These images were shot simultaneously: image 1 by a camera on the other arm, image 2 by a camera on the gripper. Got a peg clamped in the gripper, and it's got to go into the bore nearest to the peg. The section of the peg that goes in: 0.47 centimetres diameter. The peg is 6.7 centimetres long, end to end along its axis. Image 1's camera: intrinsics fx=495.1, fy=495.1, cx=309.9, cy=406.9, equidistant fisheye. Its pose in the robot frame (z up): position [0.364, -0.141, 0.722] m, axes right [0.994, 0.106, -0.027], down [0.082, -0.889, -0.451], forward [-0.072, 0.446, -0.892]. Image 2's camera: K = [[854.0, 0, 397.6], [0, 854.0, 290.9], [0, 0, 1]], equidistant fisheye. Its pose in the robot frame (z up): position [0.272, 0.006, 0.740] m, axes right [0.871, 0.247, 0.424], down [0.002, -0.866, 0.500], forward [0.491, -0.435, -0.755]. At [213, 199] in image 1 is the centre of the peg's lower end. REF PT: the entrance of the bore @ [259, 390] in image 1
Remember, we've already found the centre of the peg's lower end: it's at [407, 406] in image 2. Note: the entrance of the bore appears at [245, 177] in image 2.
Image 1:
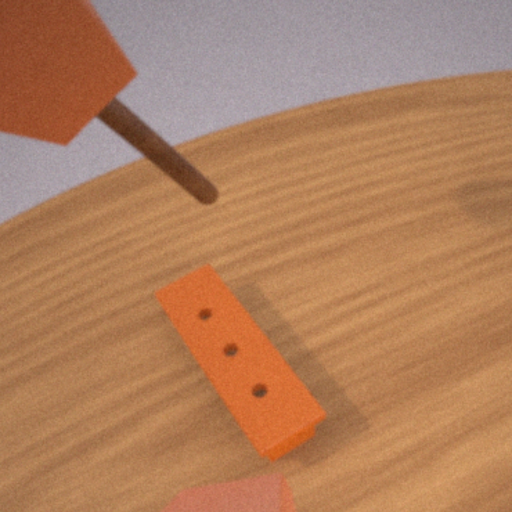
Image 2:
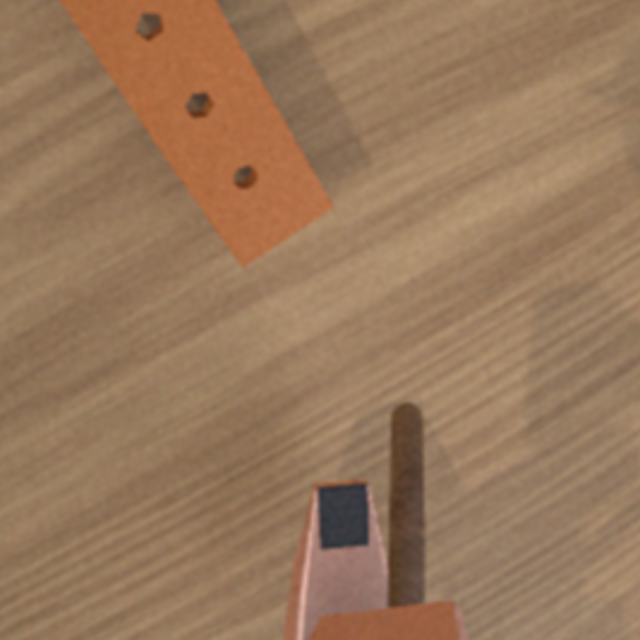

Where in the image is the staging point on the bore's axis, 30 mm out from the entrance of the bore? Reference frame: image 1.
[247, 341]
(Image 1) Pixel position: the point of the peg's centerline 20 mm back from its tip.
[153, 146]
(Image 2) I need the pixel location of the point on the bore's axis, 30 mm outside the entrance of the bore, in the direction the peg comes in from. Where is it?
[288, 238]
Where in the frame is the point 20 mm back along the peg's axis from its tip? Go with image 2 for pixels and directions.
[406, 523]
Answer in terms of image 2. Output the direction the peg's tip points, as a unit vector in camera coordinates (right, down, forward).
[0.01, -0.67, 0.74]
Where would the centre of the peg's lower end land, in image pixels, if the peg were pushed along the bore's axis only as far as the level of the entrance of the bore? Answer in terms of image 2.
[243, 177]
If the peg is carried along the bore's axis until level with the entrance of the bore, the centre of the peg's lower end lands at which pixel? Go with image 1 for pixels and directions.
[258, 390]
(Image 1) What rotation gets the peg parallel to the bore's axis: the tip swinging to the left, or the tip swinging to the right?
left
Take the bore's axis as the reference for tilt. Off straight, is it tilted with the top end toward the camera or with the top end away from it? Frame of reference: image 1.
Top toward
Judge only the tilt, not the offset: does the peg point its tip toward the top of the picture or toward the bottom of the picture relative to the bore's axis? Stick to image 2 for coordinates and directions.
up
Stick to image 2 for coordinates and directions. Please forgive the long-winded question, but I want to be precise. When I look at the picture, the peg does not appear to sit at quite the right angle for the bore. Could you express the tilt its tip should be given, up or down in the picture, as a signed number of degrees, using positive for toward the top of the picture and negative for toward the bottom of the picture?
-9°
